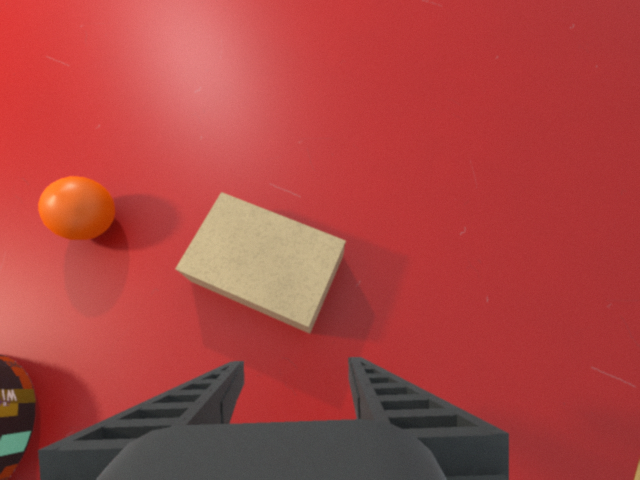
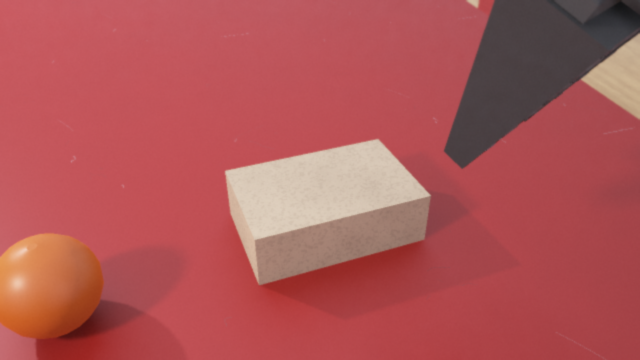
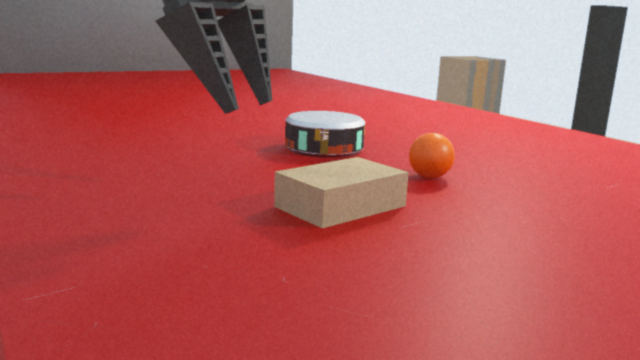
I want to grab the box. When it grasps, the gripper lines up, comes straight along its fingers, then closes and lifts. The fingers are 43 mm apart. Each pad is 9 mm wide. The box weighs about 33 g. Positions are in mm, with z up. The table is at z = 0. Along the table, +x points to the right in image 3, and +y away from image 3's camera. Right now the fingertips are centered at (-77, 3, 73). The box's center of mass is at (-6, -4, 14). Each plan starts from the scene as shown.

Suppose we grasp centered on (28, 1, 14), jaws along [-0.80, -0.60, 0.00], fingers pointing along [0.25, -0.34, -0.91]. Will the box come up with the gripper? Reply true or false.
false

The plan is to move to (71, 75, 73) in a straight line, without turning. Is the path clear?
Yes

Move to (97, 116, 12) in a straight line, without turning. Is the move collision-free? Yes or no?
No

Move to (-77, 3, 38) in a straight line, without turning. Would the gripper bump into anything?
No.

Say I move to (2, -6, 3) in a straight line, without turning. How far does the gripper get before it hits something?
About 67 mm
